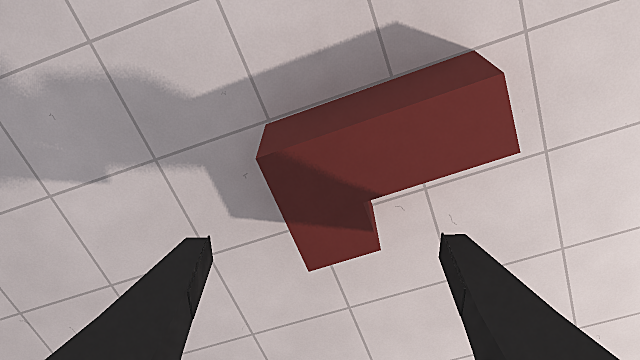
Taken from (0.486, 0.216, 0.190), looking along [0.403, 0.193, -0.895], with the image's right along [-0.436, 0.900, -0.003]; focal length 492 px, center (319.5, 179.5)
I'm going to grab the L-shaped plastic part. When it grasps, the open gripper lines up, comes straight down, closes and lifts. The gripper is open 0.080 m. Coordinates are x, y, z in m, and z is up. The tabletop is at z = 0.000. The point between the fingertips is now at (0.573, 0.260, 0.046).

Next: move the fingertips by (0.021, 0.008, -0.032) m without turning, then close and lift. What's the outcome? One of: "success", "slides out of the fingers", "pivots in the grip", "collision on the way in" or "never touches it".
slides out of the fingers

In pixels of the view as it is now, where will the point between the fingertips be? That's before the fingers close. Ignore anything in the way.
(319, 247)

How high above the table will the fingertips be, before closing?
0.014 m
